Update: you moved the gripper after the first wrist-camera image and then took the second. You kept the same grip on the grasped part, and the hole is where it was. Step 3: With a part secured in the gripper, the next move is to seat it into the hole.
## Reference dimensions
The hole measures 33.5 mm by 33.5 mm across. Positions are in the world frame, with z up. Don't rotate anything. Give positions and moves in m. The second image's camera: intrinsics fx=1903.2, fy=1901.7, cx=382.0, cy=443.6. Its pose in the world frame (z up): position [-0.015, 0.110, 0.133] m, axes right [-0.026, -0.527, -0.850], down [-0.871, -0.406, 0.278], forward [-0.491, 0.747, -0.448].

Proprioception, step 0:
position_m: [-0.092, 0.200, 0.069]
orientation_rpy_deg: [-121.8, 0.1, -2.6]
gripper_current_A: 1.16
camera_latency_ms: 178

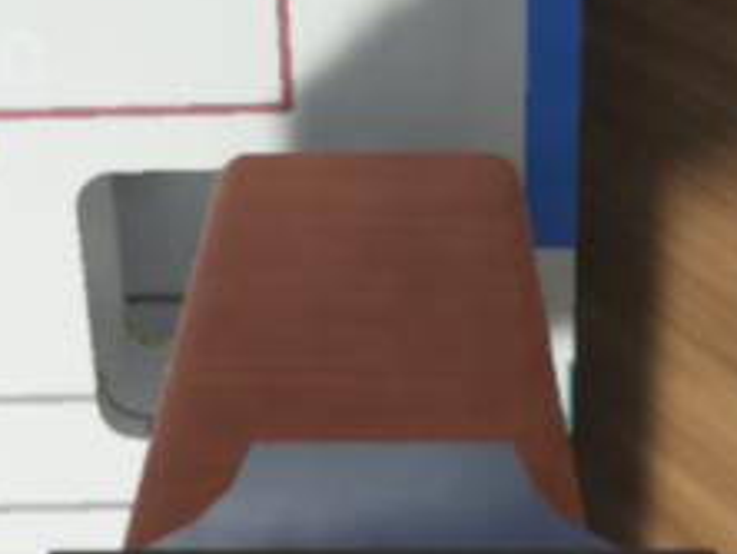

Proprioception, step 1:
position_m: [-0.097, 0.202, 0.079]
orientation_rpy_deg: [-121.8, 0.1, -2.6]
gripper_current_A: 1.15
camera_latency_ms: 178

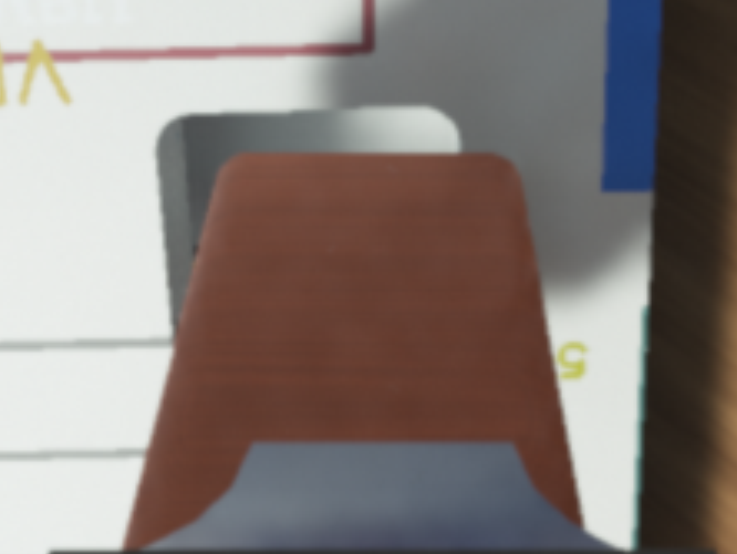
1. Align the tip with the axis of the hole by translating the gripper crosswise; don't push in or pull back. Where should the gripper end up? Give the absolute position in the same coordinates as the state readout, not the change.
[-0.097, 0.205, 0.085]
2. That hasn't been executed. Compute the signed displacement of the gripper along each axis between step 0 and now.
[-0.005, 0.002, 0.010]
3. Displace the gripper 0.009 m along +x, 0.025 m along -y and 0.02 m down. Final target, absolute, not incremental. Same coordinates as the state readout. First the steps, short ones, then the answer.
Now at [-0.097, 0.202, 0.079]
Move by [0.009, -0.025, -0.020]
x: -0.097 + 0.009 = -0.088
y: 0.202 - 0.025 = 0.177
z: 0.079 - 0.020 = 0.059
Answer: [-0.088, 0.177, 0.059]
